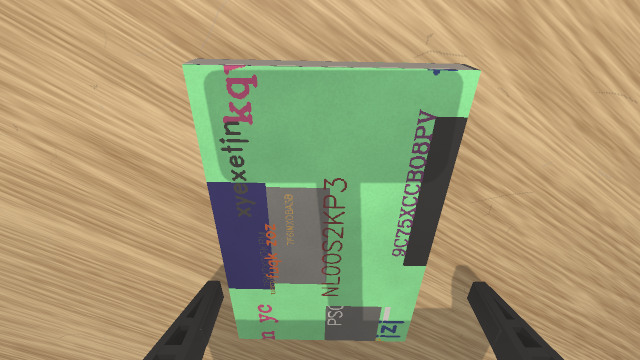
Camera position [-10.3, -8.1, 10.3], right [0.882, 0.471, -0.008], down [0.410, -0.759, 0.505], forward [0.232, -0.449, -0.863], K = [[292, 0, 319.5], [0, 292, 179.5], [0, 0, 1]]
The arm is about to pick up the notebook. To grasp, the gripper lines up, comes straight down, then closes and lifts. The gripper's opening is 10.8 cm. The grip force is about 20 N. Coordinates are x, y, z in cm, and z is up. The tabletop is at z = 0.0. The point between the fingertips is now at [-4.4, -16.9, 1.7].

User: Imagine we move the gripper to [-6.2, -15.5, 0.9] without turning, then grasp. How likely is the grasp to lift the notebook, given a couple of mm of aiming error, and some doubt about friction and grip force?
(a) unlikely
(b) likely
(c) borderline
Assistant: c
